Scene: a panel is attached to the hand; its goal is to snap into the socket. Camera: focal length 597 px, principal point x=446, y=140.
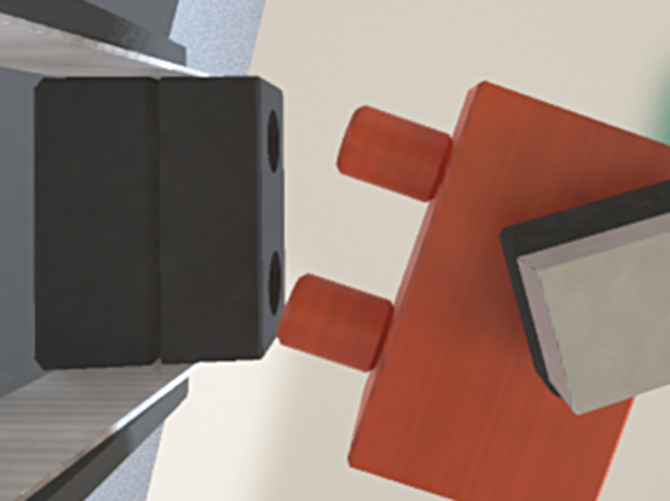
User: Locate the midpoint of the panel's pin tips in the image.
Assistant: x=317, y=222
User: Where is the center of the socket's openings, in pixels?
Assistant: x=274, y=211
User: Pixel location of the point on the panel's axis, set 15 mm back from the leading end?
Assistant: x=467, y=272
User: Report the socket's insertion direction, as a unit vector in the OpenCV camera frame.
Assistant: [-1.00, 0.02, -0.09]
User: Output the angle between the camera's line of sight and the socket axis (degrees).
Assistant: 79 degrees
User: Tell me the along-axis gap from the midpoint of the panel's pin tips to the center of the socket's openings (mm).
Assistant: 7.1 mm
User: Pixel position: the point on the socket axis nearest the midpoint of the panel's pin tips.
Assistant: x=334, y=210
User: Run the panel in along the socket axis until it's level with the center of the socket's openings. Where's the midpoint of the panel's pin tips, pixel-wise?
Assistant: x=239, y=224
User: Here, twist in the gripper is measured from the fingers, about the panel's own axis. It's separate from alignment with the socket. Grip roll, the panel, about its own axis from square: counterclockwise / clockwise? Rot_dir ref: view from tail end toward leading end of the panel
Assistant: Counterclockwise
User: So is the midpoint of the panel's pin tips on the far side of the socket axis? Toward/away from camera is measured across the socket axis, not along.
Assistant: No
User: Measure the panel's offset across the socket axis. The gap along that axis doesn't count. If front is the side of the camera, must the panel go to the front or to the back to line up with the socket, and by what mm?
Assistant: To the back, 16.1 mm.
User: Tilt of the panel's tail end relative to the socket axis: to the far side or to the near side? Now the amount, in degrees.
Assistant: 0 degrees
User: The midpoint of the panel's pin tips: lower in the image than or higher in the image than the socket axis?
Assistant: Lower
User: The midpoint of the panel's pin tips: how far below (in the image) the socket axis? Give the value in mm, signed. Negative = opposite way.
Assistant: 1.2
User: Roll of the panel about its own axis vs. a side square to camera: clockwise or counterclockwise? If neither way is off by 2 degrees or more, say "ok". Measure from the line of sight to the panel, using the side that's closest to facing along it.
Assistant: Counterclockwise
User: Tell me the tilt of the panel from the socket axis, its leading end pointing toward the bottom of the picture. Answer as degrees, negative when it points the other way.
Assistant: -20
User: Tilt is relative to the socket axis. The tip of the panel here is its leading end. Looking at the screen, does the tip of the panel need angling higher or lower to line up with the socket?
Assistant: Lower
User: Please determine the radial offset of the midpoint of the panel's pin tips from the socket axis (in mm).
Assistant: 16.1 mm
